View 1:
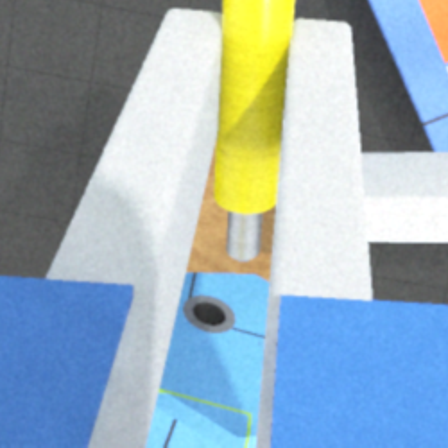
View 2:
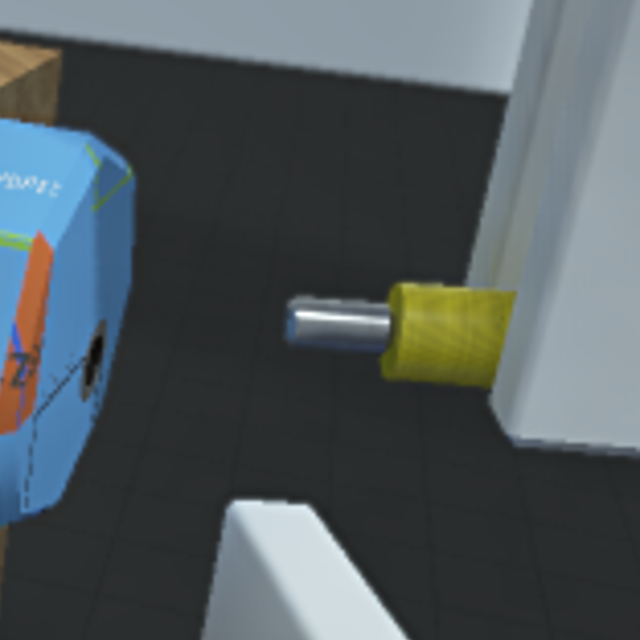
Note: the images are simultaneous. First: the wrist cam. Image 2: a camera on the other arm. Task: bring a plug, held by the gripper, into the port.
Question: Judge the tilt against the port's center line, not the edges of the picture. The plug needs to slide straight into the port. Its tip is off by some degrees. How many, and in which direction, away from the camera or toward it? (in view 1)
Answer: 4 degrees, away from the camera.
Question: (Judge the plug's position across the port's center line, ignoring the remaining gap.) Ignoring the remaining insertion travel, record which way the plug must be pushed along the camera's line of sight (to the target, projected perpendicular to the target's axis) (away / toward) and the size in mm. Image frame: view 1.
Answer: Away, 9.5 mm
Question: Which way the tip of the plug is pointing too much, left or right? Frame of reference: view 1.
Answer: It points too much to the right.
